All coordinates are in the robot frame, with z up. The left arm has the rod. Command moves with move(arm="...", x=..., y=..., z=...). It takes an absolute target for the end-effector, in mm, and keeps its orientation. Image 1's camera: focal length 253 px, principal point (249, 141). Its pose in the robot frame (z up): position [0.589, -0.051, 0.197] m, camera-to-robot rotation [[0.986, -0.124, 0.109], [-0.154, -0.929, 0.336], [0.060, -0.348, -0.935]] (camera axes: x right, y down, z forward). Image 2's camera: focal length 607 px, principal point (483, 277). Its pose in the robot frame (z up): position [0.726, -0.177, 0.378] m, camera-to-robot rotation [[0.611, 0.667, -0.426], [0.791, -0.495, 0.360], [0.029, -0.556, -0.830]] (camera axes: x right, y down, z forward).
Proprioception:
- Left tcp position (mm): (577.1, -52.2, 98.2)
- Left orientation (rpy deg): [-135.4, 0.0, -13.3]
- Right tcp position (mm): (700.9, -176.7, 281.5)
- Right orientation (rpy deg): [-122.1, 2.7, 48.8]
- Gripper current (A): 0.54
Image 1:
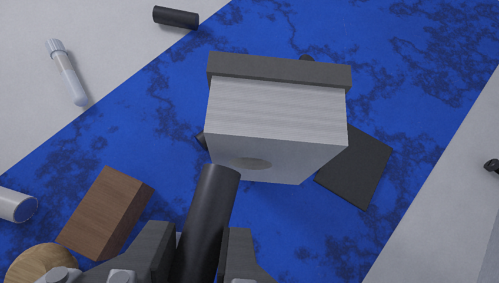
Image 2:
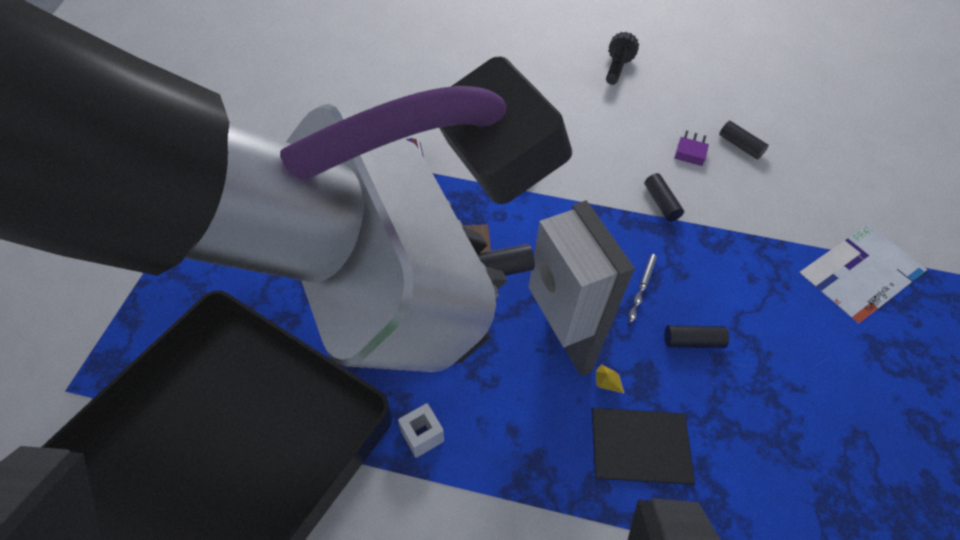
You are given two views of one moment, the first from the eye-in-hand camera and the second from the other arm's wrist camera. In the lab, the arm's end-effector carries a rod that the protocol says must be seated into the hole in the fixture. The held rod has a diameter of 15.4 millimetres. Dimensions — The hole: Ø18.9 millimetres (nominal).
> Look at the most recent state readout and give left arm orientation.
[-135.4, 0.0, -13.3]
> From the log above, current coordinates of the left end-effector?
(577.1, -52.2, 98.2)
